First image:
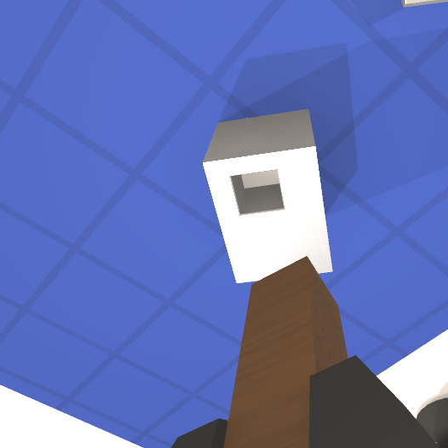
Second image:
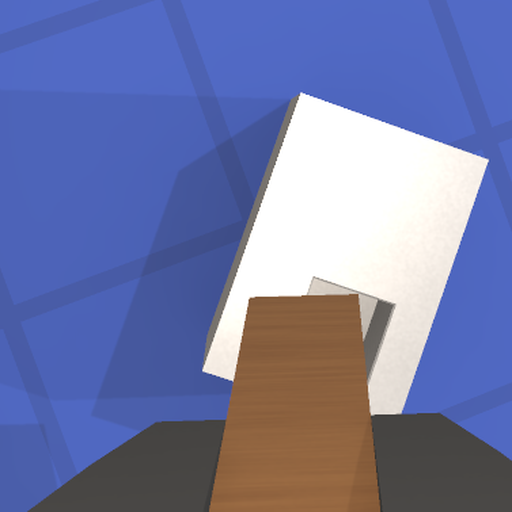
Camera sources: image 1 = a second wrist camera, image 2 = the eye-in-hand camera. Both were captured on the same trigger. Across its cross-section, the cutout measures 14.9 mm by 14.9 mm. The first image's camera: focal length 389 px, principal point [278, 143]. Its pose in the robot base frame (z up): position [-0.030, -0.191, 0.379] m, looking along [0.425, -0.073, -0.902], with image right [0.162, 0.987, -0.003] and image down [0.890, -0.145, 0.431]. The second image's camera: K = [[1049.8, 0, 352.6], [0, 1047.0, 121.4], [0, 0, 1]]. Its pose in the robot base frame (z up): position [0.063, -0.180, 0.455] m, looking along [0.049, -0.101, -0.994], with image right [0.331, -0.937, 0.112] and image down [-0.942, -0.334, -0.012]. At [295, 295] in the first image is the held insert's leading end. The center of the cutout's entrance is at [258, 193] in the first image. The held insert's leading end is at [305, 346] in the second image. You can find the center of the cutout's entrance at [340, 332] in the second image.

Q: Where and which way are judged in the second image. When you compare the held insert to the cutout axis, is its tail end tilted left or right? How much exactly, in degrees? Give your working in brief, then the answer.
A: Tip at [305, 346]
30 mm back along its center line: [301, 459]
If it were straight, that would be at [324, 403]
The difference has a component of 22.4 px left
At about 9.38 px/mm, that's 22.4 / 9.38 = 2.4 mm
Its tail end leans asin(2.4 / 30) = 5° that way, so its tip points right
Answer: left, 5°

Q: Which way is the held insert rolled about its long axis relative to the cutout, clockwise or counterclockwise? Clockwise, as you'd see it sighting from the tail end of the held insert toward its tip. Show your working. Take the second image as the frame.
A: Across its tip, its midline runs from [251, 348] to [359, 345]
Matched to the cutout, that would run from [254, 329] to [356, 363]
So it's rolled about 21° counterclockwise
Answer: counterclockwise

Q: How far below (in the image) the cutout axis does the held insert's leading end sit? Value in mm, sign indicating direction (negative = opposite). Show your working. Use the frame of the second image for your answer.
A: Tip at [305, 346], cutout at [340, 332]
Gap along the axis ≈ 41.2 mm
Pushed straight in, it lands at [289, 299]
Its miss has a component of 34.2 px toward the top of the picture
Scale that way ≈ 5.74 px/mm
Offset = 34.2 / 5.74 = 6.0 mm
Answer: -6.0

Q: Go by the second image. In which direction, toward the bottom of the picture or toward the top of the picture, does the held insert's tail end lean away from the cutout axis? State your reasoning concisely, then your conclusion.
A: Tip at [305, 346]
30 mm back along its center line: [301, 459]
If it were straight, that would be at [324, 403]
The difference has a component of 57.1 px toward the bottom of the picture
At about 9.41 px/mm, that's 57.1 / 9.41 = 6.1 mm
Its tail end leans asin(6.1 / 30) = 12° that way, so its tip points toward the top of the picture
Answer: down

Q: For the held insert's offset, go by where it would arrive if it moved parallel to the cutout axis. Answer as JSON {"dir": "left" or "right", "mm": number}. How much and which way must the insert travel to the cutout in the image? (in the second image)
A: {"dir": "right", "mm": 8.8}

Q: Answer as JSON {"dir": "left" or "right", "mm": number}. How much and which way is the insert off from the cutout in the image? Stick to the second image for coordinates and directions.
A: {"dir": "left", "mm": 8.8}
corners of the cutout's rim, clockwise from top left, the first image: [230, 176], [276, 170], [284, 208], [240, 214]
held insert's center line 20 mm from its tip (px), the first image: [296, 362]
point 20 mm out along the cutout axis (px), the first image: [254, 232]
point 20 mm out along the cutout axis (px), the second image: [352, 356]
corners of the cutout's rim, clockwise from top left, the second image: [314, 278], [393, 305], [365, 385], [285, 359]
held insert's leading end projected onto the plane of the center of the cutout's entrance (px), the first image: [290, 195]

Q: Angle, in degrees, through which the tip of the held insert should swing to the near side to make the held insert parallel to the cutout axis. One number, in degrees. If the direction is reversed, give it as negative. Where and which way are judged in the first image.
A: 12

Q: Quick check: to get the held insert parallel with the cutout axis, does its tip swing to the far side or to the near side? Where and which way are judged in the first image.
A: near side
